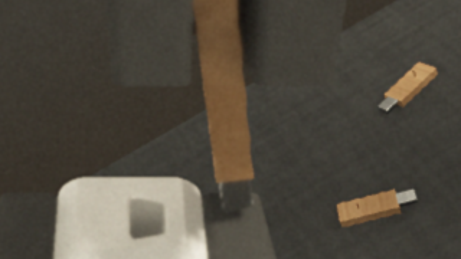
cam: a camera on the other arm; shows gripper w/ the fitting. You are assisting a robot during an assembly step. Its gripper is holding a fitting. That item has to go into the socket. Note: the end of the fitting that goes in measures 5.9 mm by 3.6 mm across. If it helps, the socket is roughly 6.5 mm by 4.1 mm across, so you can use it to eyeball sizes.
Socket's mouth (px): [147, 216]
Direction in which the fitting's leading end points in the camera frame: [0.16, 0.75, 0.65]
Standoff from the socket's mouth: 0.4 mm
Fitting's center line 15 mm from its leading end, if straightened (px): [248, 93]
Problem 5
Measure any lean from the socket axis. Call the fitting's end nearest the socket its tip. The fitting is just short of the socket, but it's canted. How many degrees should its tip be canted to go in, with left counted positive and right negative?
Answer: +9°
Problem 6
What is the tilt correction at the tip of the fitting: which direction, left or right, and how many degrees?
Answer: Left, 9°
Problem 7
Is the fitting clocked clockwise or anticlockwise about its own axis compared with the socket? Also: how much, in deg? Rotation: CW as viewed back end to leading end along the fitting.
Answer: 0°
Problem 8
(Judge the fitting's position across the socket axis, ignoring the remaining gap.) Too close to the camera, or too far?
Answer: Too far.
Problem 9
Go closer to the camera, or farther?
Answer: Closer.
